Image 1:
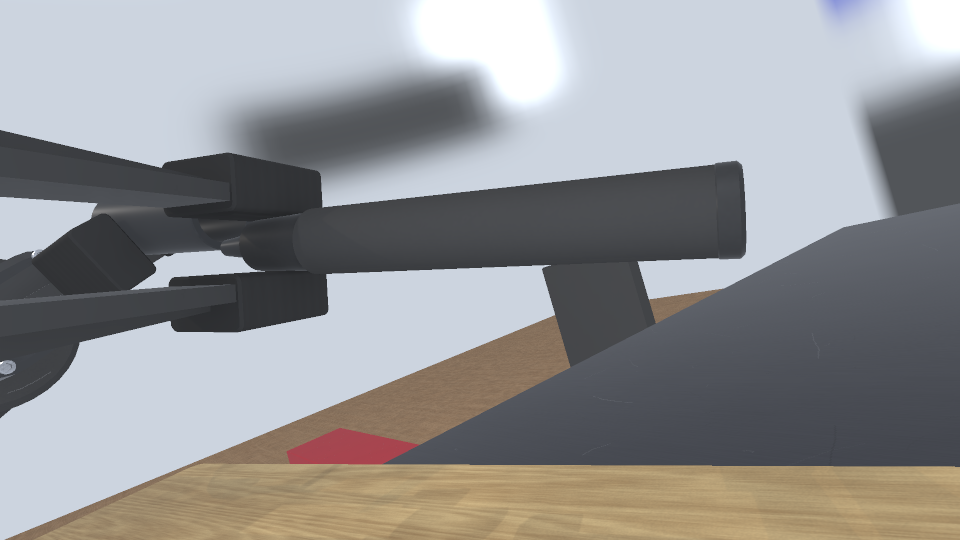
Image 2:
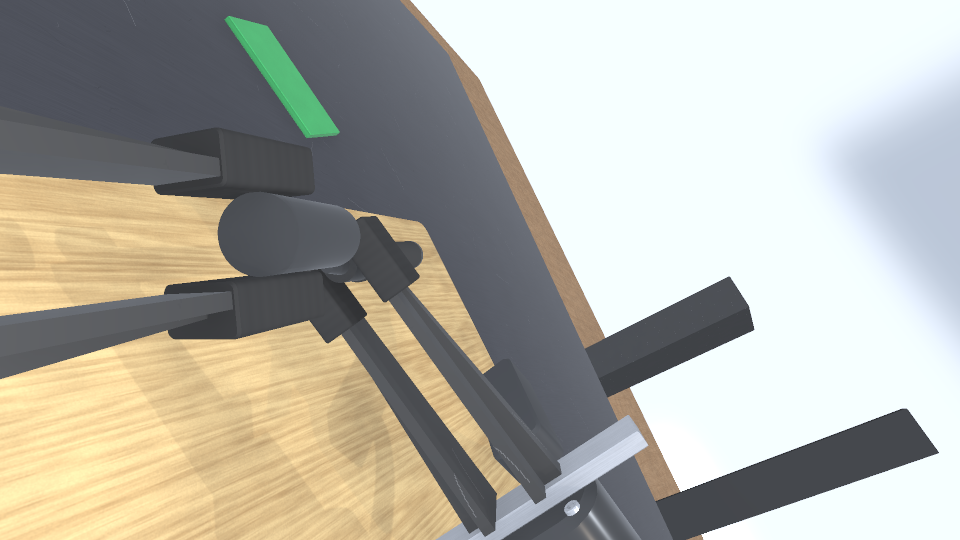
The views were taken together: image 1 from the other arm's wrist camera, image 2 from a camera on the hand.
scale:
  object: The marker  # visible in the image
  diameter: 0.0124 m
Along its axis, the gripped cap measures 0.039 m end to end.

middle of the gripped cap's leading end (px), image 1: (222, 214)
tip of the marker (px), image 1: (227, 248)
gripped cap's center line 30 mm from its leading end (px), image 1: (145, 222)
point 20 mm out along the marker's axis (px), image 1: (170, 252)
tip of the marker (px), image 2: (326, 267)
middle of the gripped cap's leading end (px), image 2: (330, 236)
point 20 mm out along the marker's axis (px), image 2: (296, 271)
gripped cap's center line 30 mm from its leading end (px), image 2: (278, 234)
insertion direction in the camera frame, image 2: [0.08, -0.05, 1.00]
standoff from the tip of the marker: 0.0072 m
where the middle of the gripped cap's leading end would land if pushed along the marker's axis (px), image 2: (339, 236)
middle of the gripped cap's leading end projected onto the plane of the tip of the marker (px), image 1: (243, 212)
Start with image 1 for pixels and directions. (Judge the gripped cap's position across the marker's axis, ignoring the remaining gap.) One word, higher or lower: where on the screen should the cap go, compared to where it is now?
lower
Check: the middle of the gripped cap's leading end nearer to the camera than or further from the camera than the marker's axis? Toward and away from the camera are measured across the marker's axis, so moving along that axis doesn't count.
further
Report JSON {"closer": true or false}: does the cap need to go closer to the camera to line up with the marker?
{"closer": true}
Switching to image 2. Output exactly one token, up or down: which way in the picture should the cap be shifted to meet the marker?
down
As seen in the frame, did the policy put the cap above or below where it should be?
Above
